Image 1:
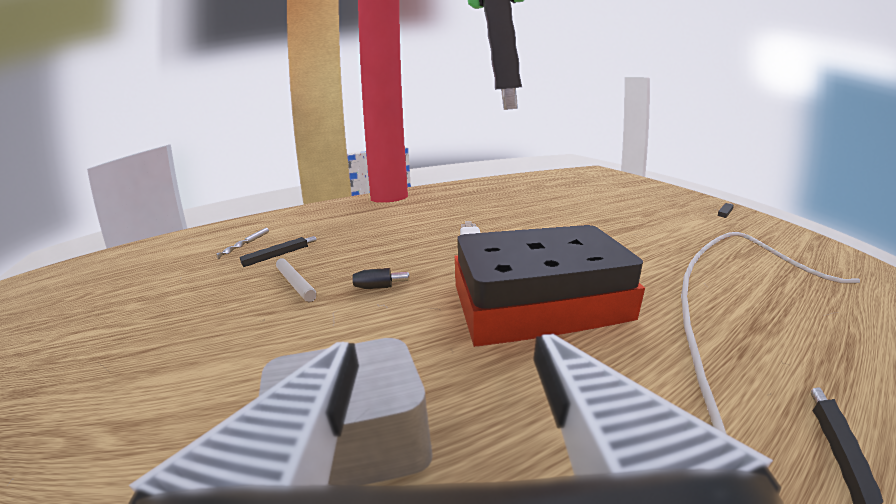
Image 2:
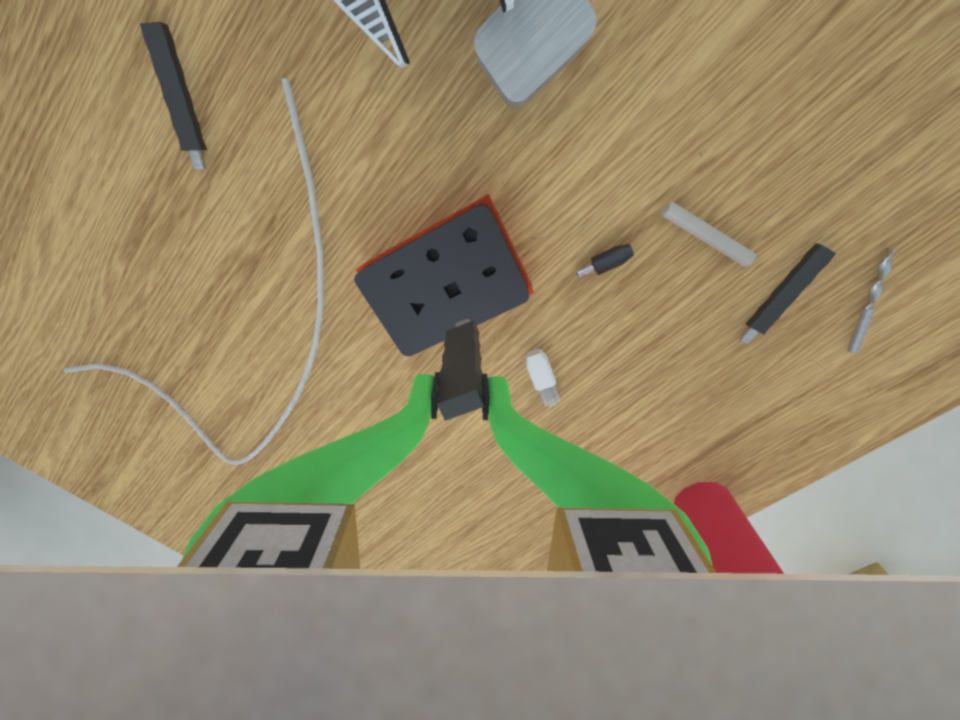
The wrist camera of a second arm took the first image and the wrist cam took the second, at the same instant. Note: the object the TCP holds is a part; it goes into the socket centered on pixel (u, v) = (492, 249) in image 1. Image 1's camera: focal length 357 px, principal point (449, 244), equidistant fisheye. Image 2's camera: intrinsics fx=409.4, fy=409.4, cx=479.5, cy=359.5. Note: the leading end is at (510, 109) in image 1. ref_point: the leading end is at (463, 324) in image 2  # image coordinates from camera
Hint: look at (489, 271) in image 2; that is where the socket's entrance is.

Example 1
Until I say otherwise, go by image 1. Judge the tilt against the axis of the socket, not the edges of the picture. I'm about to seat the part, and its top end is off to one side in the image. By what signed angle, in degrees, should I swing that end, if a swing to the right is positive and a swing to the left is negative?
5°

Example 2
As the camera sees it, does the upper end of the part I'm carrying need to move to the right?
Yes

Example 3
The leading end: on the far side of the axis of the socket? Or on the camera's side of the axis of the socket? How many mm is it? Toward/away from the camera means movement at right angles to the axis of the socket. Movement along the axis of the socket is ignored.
2 mm to the far side

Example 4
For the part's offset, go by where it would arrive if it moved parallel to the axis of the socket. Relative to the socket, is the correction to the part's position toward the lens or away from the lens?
Toward the lens

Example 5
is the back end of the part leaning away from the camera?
no

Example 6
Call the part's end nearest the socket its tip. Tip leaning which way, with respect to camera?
Away from the camera.

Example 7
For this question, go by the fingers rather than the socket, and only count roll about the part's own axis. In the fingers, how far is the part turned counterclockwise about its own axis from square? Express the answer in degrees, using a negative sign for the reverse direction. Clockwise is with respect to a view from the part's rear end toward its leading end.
25

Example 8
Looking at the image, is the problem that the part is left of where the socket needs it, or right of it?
It's right of it.

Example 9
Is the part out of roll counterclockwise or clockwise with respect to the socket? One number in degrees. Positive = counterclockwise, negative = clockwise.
-6
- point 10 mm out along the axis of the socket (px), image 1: (492, 230)
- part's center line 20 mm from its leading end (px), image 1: (505, 65)
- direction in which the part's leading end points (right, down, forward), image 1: [0.14, 0.91, 0.40]
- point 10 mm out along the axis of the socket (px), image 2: (488, 276)
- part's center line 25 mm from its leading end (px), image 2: (462, 347)
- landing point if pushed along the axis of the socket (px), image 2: (474, 279)
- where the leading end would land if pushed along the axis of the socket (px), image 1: (509, 248)

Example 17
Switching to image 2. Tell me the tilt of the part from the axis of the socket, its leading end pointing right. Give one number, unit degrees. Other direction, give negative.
-4

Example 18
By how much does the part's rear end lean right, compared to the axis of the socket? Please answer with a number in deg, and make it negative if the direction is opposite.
4
